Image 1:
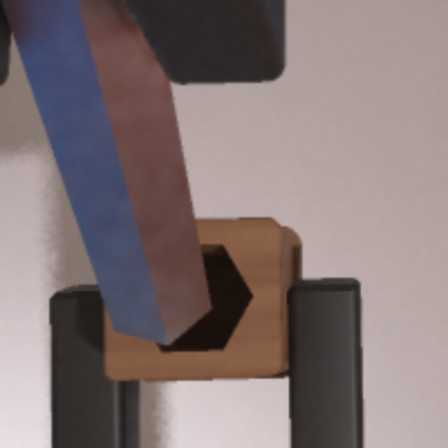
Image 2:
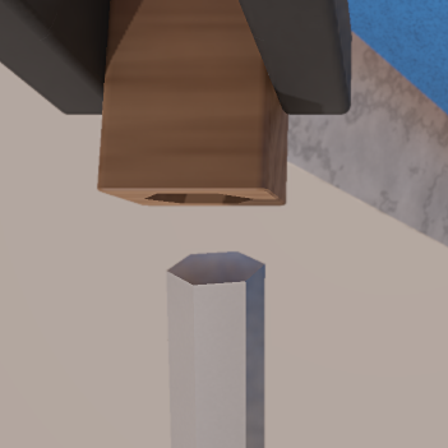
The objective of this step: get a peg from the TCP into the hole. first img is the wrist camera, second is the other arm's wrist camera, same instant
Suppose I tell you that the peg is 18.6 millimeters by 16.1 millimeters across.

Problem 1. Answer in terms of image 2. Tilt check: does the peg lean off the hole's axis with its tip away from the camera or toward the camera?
Toward

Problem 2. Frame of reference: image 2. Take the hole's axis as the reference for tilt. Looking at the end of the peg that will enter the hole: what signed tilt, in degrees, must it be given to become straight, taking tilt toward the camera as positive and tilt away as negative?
-23°

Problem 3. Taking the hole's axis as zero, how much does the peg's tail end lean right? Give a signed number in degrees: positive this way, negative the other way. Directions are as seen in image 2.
3

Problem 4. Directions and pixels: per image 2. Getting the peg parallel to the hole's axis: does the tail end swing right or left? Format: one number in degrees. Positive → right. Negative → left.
-3

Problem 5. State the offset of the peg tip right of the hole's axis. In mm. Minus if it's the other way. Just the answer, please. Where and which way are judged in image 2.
3.9

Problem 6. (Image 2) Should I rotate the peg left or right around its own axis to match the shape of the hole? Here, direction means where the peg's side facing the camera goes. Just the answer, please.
Left
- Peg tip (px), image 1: [158, 295]
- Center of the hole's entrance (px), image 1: [192, 297]
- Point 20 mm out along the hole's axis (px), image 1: [175, 294]
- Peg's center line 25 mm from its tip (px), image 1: [140, 225]
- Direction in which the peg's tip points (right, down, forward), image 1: [-0.06, 0.53, 0.85]
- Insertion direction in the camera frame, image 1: [-0.04, 0.16, 0.99]
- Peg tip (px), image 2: [216, 267]
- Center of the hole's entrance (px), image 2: [199, 198]
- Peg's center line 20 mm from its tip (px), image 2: [217, 362]
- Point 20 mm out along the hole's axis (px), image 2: [194, 303]
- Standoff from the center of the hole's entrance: 13.2 mm
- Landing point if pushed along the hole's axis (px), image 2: [219, 199]
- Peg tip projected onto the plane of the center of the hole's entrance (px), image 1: [170, 297]

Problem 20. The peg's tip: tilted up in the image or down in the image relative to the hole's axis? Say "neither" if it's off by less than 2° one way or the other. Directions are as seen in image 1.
Down

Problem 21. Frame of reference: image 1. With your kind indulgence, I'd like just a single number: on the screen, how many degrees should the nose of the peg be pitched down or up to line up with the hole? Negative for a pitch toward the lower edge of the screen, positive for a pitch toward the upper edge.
+23°
